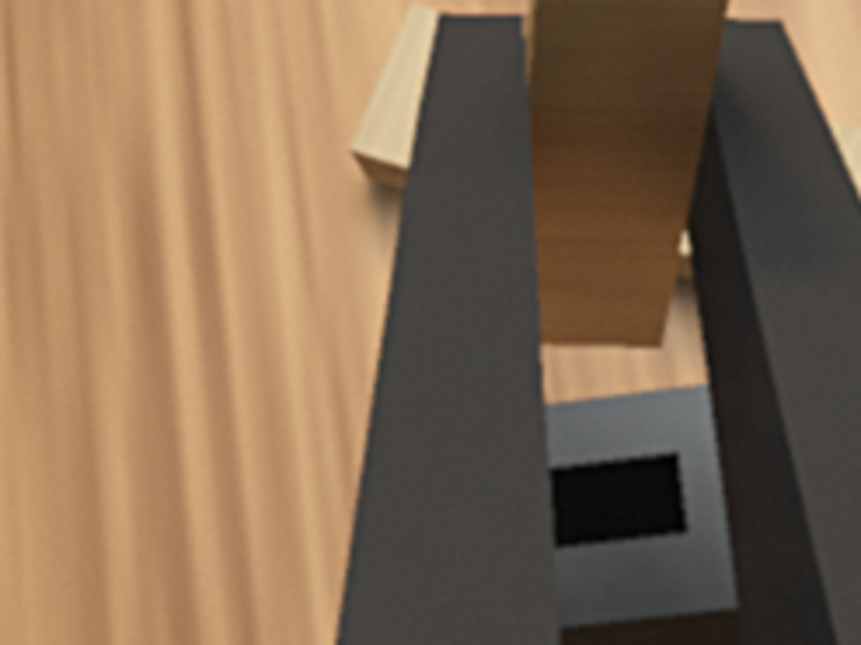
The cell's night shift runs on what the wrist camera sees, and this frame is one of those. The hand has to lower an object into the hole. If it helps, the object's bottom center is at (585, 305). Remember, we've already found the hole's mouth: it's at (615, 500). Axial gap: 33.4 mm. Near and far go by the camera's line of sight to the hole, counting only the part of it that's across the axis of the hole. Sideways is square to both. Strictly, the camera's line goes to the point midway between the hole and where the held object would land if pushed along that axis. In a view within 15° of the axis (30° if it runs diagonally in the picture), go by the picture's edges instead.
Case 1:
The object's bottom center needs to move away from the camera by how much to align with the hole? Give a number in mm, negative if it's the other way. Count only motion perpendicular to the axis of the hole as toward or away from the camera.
-6
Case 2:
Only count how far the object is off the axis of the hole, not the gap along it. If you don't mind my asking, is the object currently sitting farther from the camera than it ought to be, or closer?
farther
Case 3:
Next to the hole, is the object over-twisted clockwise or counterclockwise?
clockwise
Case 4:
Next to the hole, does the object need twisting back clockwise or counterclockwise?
counterclockwise
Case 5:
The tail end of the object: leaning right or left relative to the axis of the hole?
Right
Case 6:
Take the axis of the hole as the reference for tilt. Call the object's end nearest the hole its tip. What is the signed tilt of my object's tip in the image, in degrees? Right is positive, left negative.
-12°
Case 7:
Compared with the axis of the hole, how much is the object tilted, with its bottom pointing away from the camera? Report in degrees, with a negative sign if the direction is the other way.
0
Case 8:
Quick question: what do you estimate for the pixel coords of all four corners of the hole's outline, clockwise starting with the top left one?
(544, 467), (678, 451), (688, 533), (552, 549)
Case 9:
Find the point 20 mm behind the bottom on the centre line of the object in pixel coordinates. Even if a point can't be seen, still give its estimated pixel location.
(598, 201)
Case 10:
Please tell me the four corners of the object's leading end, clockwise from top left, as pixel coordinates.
(511, 263), (658, 267), (661, 348), (511, 345)
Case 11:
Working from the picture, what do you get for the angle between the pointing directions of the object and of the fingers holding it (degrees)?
57°
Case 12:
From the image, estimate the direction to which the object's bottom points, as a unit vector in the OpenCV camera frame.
[0.02, 0.56, 0.82]
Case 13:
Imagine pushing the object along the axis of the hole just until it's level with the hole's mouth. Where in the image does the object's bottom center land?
(635, 416)
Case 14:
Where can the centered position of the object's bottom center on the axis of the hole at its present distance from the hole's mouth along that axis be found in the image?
(562, 398)
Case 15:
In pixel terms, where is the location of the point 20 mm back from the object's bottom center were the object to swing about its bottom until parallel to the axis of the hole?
(548, 223)
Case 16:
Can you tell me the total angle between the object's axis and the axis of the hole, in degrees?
12°
